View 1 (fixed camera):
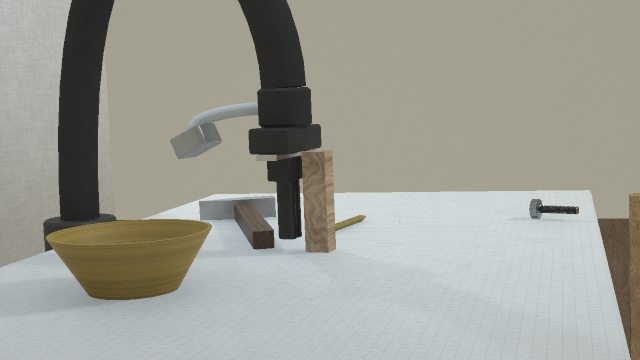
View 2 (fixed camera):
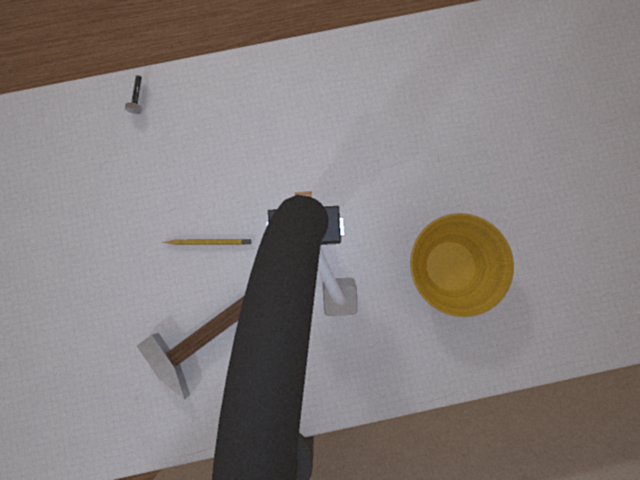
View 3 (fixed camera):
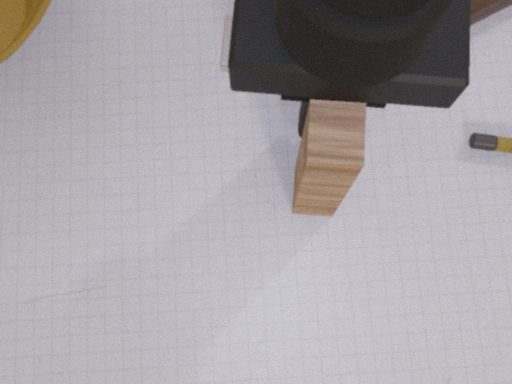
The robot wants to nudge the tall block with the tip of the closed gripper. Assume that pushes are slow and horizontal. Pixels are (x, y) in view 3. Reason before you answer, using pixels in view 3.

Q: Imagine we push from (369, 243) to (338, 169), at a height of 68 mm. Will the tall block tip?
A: Center of mass: (323, 167)
The push is 68 mm up, and the edge of the base is 16 mm past the center of mass.
Tipping takes table friction over about 0.2, and most tables have more.
Answer: Yes.
